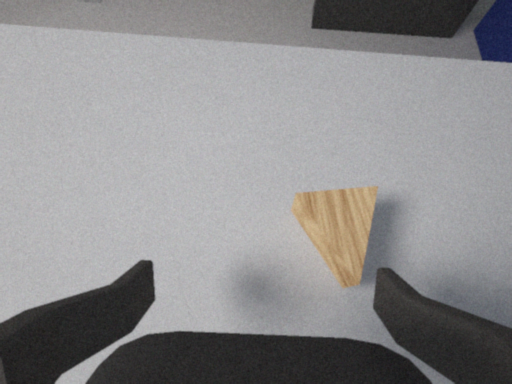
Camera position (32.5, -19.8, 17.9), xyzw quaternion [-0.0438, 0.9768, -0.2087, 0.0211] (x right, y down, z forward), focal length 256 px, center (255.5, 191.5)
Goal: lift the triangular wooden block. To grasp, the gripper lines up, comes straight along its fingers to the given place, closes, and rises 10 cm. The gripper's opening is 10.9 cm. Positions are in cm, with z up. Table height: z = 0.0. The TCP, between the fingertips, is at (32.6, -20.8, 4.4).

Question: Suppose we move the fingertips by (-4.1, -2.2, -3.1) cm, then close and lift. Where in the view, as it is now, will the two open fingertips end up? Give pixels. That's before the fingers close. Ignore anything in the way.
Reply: (243, 255) and (418, 261)

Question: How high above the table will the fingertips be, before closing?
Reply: 1.3 cm

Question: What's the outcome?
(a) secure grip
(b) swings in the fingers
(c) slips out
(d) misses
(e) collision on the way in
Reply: a
